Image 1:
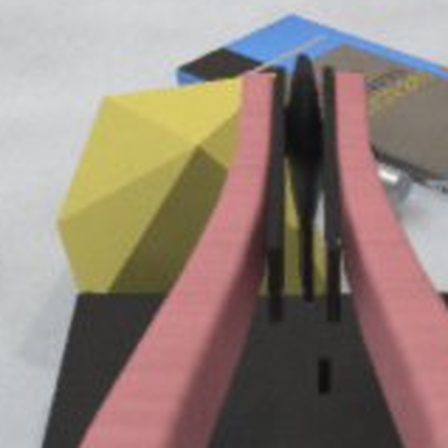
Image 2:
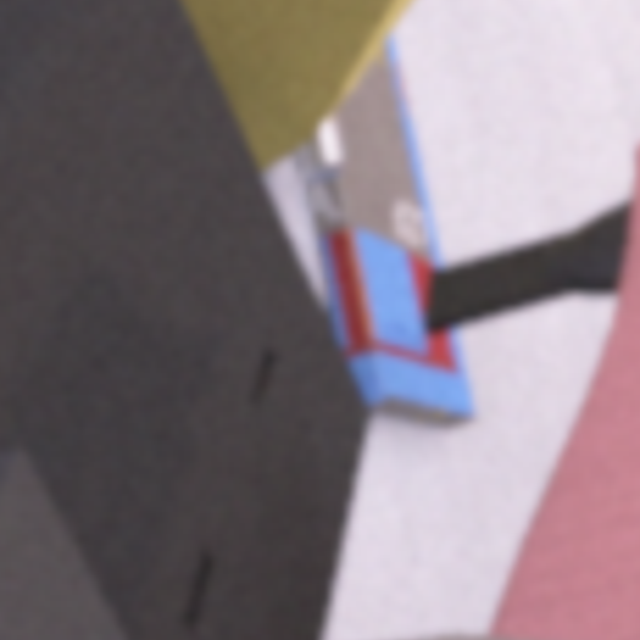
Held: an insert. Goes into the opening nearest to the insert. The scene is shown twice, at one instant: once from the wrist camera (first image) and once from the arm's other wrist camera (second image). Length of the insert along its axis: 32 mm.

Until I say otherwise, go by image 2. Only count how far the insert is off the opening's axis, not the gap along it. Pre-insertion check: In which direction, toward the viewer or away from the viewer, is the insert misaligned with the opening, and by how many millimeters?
Toward the viewer, 1.4 mm
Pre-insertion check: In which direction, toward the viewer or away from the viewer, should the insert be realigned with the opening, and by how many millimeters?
Away from the viewer, 1.4 mm
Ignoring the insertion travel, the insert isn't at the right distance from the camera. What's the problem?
It's too close to the camera.
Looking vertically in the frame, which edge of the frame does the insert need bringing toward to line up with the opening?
The bottom edge
